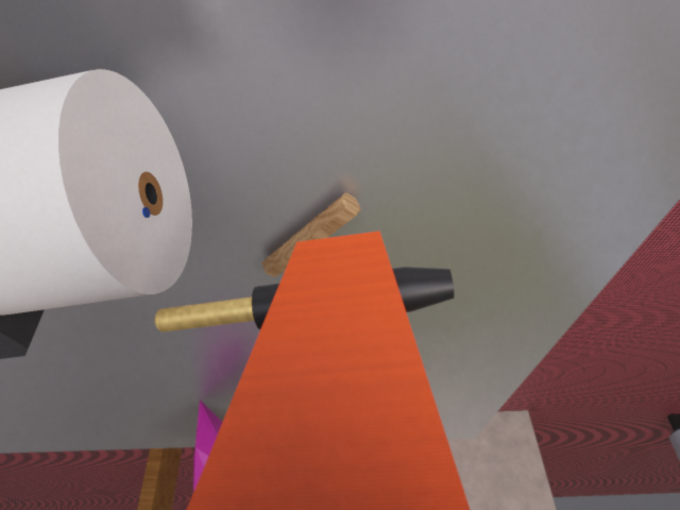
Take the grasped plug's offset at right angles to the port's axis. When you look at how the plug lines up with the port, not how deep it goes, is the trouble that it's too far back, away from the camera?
No

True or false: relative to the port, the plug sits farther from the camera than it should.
False

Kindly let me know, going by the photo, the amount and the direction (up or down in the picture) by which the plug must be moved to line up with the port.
Up, 23.0 mm

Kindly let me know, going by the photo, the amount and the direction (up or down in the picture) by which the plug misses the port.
Down, 23.0 mm

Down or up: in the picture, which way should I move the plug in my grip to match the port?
up
